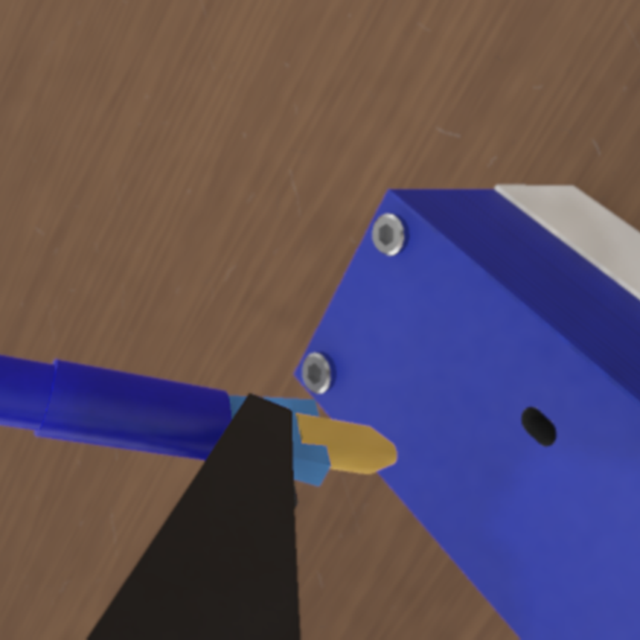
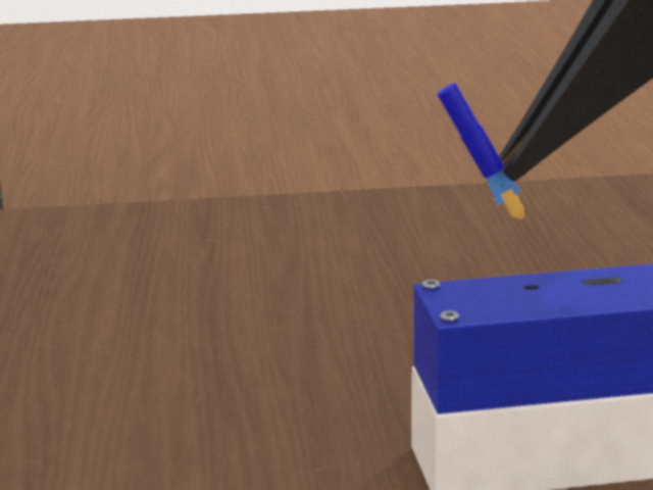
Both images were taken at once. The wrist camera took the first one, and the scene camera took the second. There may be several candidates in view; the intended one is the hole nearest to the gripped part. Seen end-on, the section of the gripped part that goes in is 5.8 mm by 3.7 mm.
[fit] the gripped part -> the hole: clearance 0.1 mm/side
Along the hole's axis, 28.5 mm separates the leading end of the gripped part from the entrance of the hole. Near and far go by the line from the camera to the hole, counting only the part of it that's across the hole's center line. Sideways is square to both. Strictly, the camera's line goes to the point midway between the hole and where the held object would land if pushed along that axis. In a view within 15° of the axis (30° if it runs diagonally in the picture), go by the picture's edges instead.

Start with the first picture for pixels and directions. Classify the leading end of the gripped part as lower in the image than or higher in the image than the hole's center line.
higher

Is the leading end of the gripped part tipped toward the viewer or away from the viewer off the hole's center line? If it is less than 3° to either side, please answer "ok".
toward

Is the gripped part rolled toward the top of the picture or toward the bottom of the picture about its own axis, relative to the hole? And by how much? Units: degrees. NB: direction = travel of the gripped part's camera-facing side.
0°

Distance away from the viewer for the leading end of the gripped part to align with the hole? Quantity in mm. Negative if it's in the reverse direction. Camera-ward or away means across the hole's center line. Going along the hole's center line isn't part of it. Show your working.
The first picture: leading end at [392, 453], hole at [538, 426]
The second picture: leading end at [521, 218], hole at [531, 287]
Let g be the gap along the axis, d the offset away from the first picture's camera, and s the offset downward in the first picture
s ≈ -4.3 mm
In the first picture it looks 17.2 mm out along the axis: 0.53 g + 0.85 d + 0.03 s = 17.2
In the second picture it looks 25.5 mm out along the axis: 0.92 g - 0.39 d - 0.07 s = 25.5
Solving: g = 28.5 mm, d = 2.6 mm
Answer: -2.6

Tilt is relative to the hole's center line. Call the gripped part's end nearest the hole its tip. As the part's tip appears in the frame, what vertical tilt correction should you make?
Tip tilted up

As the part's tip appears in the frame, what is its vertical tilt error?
Tip tilted down

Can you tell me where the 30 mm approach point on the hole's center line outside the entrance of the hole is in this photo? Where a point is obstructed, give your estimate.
[413, 488]

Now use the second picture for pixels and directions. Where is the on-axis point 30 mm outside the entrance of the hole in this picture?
[534, 213]

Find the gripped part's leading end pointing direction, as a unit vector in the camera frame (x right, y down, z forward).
[0.51, 0.77, 0.38]

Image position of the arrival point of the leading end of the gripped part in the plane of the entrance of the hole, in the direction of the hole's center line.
[518, 288]

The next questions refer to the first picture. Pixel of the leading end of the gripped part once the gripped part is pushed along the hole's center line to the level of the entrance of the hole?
[513, 402]
